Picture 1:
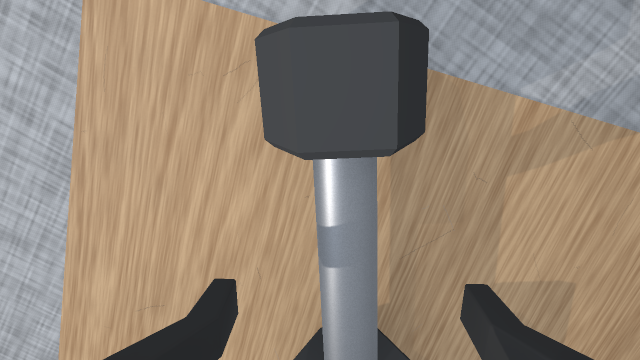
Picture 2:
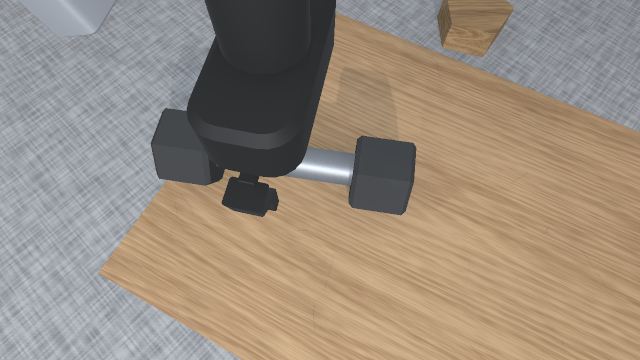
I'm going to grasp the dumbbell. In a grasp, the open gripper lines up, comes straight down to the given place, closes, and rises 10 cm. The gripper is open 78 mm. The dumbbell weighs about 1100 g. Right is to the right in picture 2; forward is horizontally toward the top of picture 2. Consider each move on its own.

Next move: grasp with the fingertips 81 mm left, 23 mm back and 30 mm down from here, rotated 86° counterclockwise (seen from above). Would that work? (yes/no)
no

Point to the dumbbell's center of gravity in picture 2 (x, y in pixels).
(285, 160)

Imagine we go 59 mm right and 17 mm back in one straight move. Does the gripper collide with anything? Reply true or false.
false

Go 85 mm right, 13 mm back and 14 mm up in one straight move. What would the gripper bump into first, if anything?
Nothing
